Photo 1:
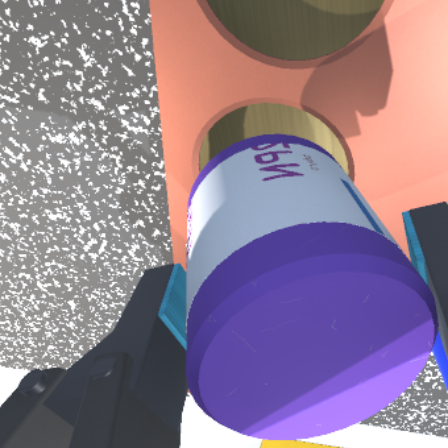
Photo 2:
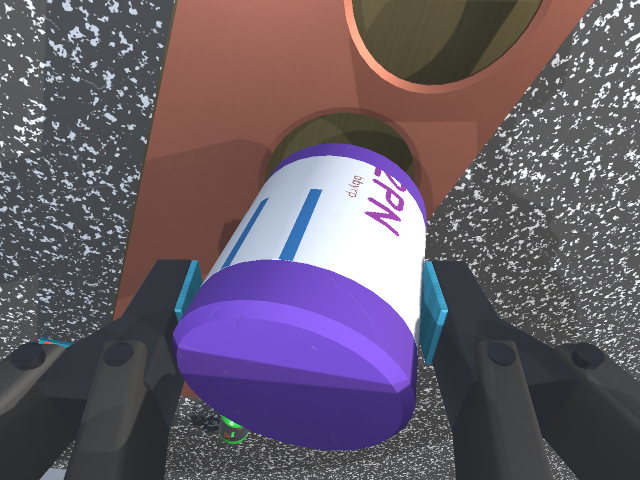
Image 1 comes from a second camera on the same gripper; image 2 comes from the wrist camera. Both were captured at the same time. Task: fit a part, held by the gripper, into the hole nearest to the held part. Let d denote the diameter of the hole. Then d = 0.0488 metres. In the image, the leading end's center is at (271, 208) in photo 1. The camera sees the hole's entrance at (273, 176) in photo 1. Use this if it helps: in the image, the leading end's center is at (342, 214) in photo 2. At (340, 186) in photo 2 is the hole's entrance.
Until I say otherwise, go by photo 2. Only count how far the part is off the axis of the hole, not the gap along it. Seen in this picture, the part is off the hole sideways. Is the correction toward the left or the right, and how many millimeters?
Toward the right, 0.9 mm
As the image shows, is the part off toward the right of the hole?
No
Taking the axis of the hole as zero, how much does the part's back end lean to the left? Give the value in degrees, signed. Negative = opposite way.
+17.2
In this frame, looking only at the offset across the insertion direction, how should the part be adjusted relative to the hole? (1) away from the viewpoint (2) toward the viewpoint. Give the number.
1
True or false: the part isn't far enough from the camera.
True
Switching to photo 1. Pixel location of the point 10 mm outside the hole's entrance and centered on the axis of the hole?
(269, 193)
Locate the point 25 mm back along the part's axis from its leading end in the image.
(287, 259)
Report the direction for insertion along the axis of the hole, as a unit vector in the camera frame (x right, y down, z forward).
[0.06, -0.60, 0.79]
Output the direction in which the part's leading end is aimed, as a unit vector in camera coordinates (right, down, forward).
[-0.23, -0.51, 0.83]
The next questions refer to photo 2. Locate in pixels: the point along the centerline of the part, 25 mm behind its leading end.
(323, 274)
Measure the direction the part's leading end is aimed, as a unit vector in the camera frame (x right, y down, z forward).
[0.23, -0.63, 0.74]
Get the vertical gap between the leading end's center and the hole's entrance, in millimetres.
16.9
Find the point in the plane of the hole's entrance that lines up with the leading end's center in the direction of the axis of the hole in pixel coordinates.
(337, 183)
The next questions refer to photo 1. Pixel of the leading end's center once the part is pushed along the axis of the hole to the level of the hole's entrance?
(277, 178)
